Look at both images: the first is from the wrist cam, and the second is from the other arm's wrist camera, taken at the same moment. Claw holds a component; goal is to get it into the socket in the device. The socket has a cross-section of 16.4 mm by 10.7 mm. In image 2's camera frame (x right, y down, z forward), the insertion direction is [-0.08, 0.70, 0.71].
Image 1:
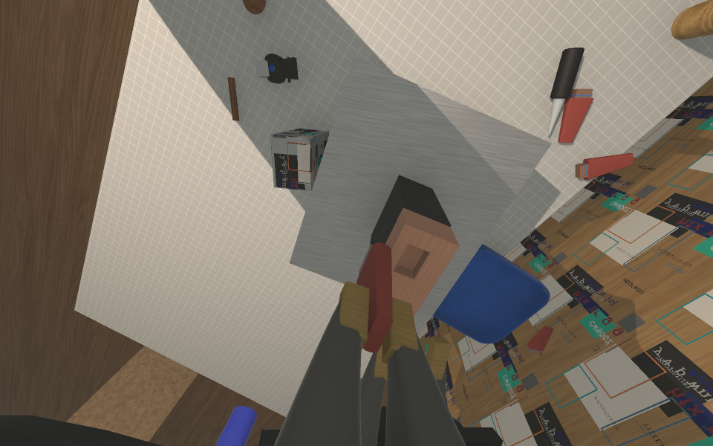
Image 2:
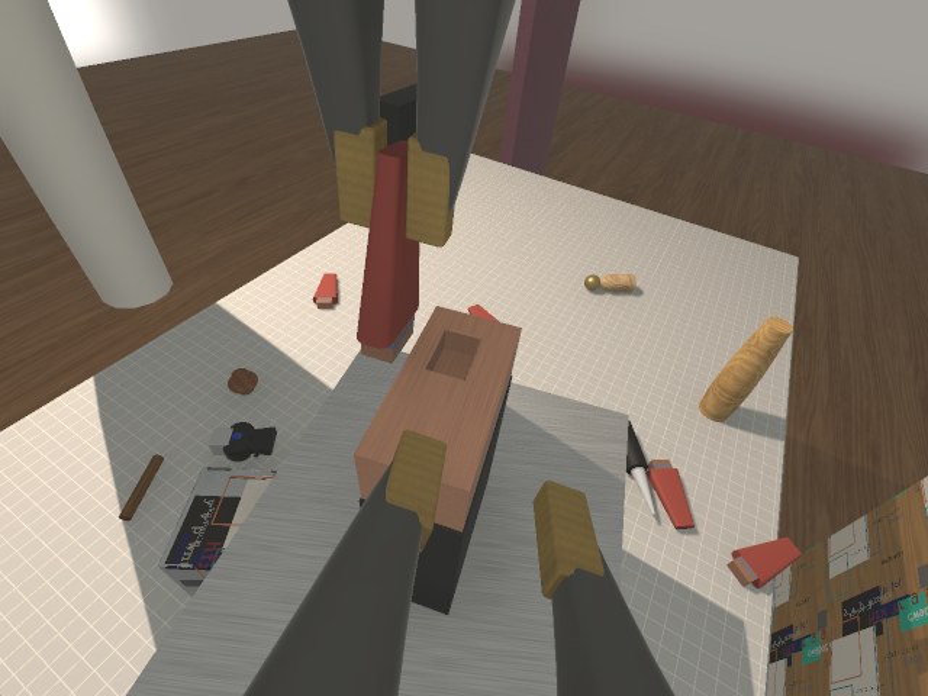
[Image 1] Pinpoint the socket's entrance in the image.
[411, 262]

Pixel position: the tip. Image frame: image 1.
[373, 259]

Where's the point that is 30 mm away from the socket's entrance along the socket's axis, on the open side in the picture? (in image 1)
[416, 307]

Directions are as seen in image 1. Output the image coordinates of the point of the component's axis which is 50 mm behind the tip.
[377, 334]

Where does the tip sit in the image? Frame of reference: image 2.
[388, 344]

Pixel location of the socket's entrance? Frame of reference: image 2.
[454, 352]

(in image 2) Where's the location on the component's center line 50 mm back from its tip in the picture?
[400, 149]

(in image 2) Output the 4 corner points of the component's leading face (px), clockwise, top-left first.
[384, 327], [411, 335], [392, 363], [362, 354]

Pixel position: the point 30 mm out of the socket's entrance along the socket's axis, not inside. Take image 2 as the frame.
[462, 259]

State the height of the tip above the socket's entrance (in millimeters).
1.5 mm

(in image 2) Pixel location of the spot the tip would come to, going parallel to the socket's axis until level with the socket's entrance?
[388, 348]

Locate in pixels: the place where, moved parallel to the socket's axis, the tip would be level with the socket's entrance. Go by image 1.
[373, 258]

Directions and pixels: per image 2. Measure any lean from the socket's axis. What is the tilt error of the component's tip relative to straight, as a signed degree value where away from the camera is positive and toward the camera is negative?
-7°

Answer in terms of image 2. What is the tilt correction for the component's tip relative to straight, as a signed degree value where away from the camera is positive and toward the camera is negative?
+7°

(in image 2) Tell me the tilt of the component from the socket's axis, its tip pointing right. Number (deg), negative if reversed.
-5

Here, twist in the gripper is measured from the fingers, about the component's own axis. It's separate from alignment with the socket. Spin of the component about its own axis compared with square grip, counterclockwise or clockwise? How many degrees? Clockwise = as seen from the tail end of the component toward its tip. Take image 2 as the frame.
0°

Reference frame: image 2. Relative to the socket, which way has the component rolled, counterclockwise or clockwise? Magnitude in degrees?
0°

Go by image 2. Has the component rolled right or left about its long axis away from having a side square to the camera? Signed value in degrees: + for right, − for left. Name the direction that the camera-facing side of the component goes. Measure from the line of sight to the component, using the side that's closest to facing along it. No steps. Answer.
-22

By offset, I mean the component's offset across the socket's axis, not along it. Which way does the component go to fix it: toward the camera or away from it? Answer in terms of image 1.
Away from the camera, 2.4 mm.

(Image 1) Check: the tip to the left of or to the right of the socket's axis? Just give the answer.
Left

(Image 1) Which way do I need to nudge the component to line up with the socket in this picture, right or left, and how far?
Right, 17.7 mm
